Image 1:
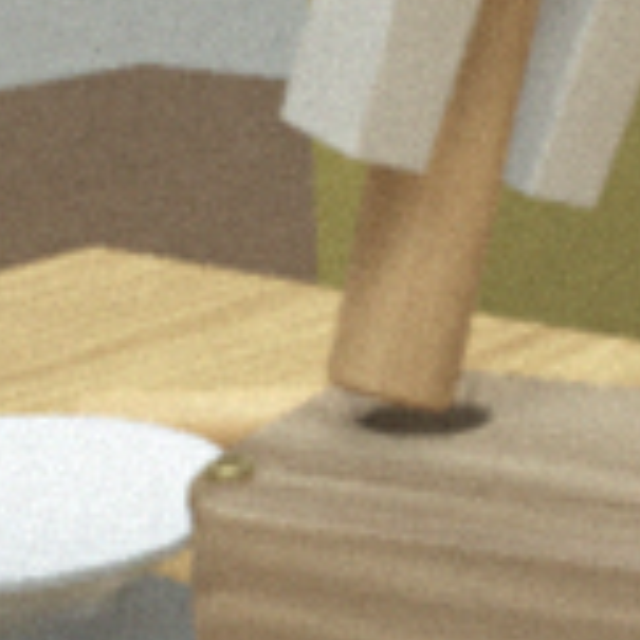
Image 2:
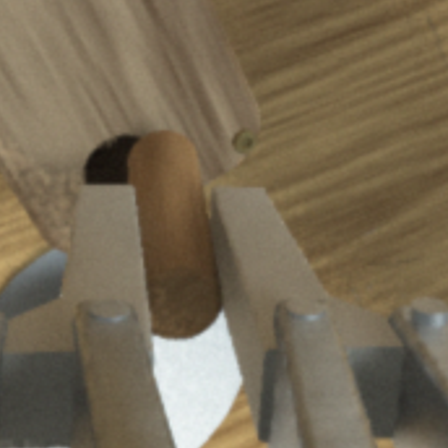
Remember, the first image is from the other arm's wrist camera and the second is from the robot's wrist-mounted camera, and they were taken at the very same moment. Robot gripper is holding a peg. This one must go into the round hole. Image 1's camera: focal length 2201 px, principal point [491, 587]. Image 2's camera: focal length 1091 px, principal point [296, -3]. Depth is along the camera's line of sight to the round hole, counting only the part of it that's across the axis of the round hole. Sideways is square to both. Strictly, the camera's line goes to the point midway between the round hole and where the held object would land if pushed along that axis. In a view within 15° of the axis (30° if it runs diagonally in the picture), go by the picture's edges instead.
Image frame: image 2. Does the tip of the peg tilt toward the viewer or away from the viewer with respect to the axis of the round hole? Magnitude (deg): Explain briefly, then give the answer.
Tip at [162, 159]
30 mm back along its center line: [173, 253]
If it were straight, that would be at [229, 249]
The difference has a component of 24.2 px toward the viewer
At about 5.03 px/mm, that's 24.2 / 5.03 = 4.8 mm
Its tail end leans asin(4.8 / 30) = 9° that way, so its tip points away from the viewer
So: 9 degrees away
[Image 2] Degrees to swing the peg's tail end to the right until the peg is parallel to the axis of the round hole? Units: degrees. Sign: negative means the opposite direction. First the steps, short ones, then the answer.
Tip at [162, 159]
30 mm back along its center line: [173, 253]
If it were straight, that would be at [229, 249]
The difference has a component of 48.3 px to the left
At about 6.67 px/mm, that's 48.3 / 6.67 = 7.2 mm
Its tail end leans asin(7.2 / 30) = 14° that way, so its tip points to the right
So: +14
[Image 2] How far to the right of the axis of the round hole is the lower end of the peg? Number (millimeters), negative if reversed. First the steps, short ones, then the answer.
Tip at [162, 159], round hole at [119, 169]
Gap along the axis ≈ 4.0 mm
Pushed straight in, it lands at [155, 149]
Its miss has a component of 40.9 px to the right
Scale that way ≈ 5.69 px/mm
Offset = 40.9 / 5.69 = 7.2 mm
So: +7.2
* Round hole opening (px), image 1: [424, 415]
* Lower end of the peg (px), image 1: [388, 395]
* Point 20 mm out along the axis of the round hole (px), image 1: [419, 207]
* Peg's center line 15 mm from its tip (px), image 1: [422, 235]
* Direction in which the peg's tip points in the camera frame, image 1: [-0.21, 0.96, 0.18]
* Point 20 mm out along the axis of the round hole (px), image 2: [157, 226]
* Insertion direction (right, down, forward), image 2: [-0.45, -0.34, 0.83]
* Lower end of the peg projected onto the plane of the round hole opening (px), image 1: [389, 436]
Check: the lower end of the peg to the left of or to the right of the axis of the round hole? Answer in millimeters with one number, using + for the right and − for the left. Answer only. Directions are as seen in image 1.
-3.3
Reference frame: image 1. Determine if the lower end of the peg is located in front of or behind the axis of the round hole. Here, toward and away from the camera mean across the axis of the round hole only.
In front
